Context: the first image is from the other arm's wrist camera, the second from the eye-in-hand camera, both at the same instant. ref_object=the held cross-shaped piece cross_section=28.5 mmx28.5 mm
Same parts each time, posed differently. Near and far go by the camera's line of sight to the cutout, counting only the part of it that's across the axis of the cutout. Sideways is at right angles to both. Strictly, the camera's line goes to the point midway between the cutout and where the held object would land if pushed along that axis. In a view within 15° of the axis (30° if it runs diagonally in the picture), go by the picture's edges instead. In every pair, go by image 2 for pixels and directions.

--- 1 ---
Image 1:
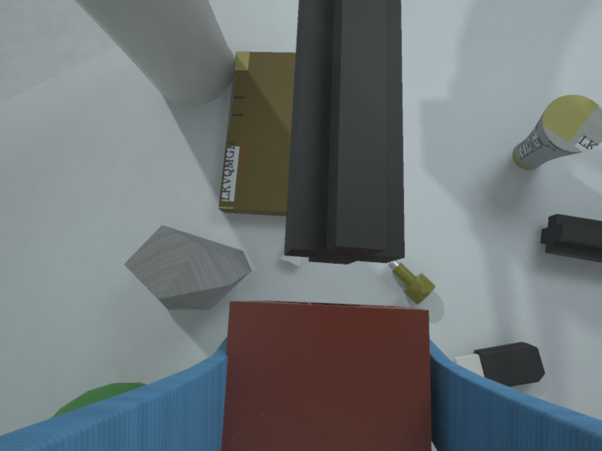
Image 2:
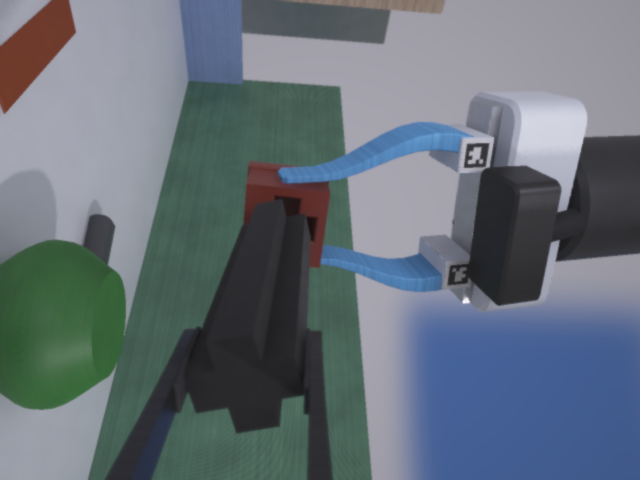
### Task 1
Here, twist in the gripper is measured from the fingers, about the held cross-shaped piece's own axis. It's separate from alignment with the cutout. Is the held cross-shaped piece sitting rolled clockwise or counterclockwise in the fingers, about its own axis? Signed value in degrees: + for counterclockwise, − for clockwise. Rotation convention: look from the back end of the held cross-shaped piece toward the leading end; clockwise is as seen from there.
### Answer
12

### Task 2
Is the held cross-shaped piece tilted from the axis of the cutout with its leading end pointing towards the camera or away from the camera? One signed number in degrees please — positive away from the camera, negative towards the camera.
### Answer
0
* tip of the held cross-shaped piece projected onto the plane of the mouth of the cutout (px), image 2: [277, 222]

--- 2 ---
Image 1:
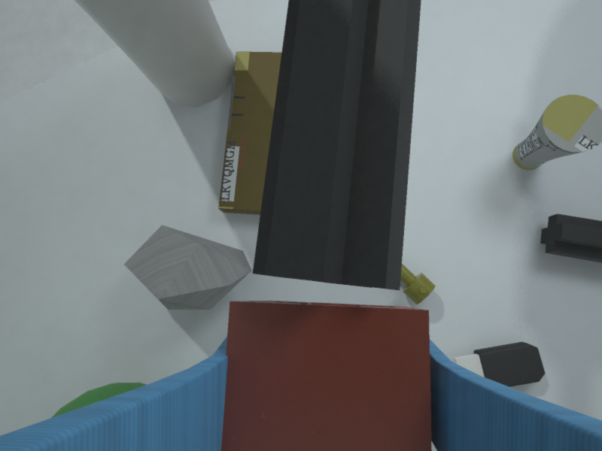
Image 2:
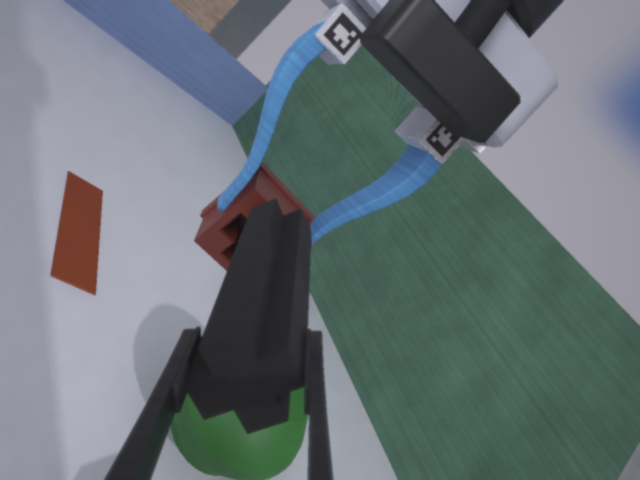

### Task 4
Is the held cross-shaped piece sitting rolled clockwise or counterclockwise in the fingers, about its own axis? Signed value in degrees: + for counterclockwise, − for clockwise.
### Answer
23

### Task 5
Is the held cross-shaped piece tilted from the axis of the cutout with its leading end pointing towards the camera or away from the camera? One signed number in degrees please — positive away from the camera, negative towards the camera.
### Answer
4
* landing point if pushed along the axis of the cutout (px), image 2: [277, 226]

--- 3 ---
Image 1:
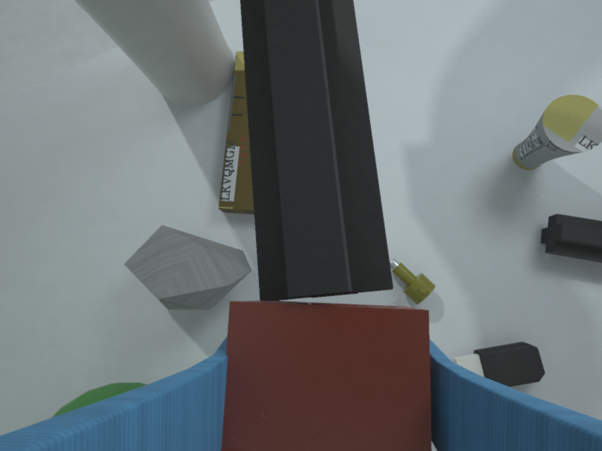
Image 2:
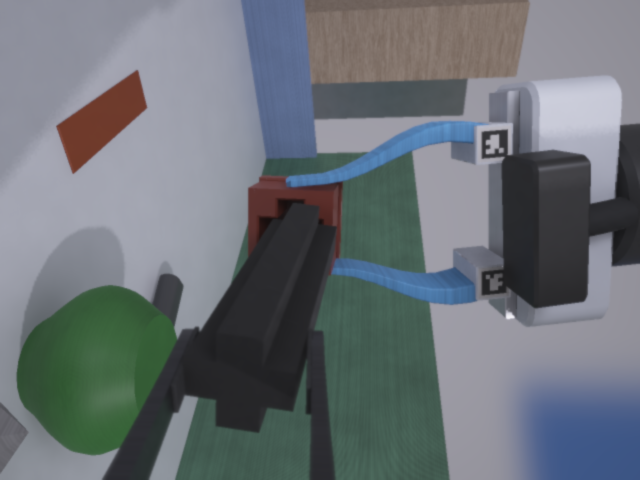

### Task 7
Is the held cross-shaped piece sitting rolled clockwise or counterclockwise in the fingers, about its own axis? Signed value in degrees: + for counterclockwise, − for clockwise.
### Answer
-4

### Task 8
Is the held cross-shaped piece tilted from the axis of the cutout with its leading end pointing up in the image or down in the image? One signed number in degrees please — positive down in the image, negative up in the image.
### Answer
-8
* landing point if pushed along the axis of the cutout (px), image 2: [304, 233]

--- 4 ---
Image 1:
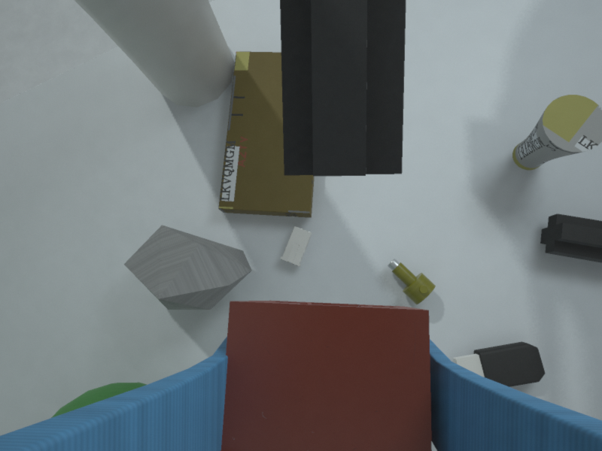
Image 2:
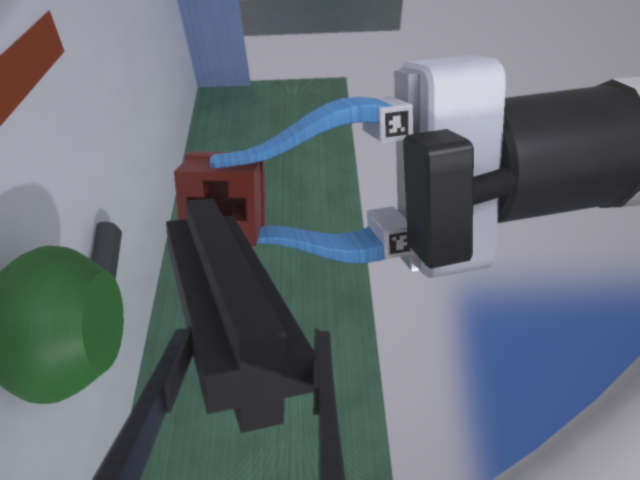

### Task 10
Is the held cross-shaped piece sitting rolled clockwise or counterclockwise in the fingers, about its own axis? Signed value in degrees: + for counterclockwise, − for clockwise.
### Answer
-2
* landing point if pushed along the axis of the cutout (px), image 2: [215, 206]

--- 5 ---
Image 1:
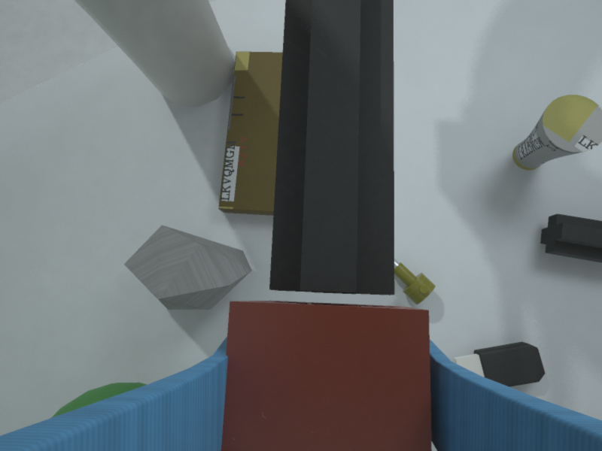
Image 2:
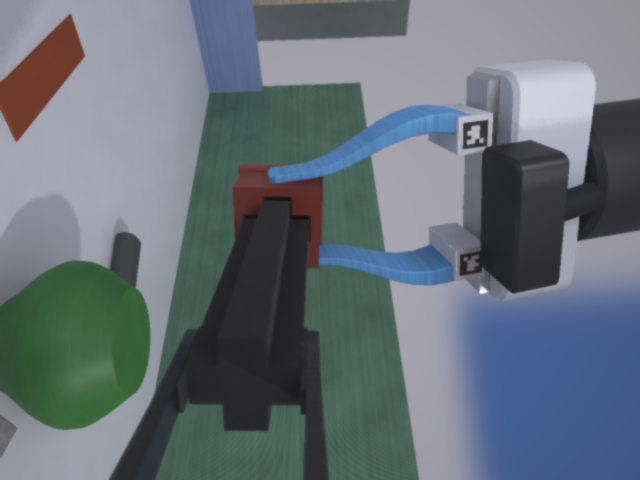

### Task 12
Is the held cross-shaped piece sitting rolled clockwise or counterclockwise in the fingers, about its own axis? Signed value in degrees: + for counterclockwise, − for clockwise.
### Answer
0

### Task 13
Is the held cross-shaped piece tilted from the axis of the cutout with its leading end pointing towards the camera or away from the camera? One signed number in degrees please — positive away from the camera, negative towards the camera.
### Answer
0
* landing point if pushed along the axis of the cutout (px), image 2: [277, 229]
